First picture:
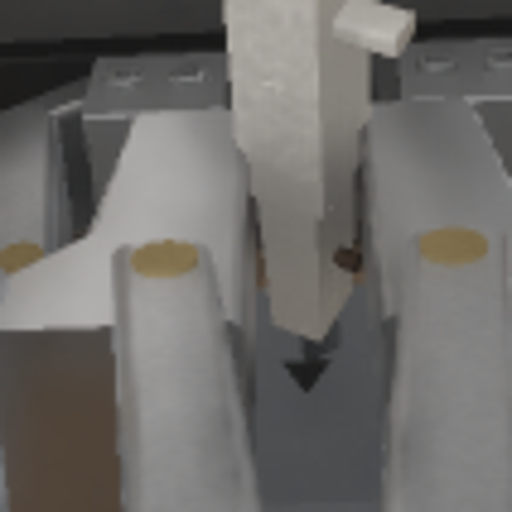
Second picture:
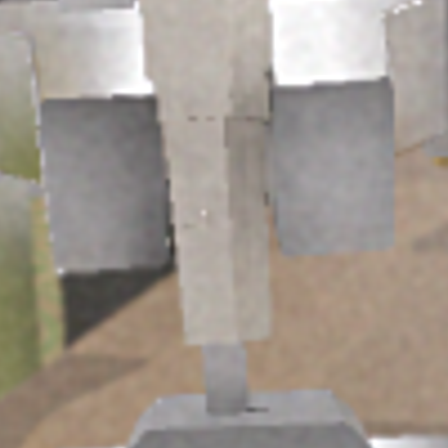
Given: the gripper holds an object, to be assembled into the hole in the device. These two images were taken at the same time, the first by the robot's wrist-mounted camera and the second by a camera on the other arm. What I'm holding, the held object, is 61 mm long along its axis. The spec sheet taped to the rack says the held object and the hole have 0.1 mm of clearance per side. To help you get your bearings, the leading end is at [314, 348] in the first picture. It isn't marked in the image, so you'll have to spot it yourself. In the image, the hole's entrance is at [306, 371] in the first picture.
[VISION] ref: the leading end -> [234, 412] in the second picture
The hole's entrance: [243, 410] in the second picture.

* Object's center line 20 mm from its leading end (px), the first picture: [307, 200]
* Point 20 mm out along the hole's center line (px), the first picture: [291, 214]
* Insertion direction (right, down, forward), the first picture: [0.08, 0.76, 0.64]
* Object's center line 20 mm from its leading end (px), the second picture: [217, 171]
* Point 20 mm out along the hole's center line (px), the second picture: [234, 172]
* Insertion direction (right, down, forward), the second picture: [0.04, 0.99, 0.14]
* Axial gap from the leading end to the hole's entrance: 0.2 mm
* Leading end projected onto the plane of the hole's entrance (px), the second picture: [234, 414]
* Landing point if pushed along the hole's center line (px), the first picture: [315, 350]

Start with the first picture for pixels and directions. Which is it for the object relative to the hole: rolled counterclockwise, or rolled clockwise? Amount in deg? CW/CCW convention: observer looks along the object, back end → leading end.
Unclear from this view: somewhere between 36° clockwise and 3° clockwise. A closer look or another angle would help.

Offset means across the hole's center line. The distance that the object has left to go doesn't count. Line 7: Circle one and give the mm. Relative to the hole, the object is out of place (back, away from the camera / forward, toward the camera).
Back, away from the camera, 2.5 mm

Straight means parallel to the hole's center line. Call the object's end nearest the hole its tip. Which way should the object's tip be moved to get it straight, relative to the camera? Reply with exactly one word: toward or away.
toward

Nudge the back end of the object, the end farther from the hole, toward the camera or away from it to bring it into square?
Away from it
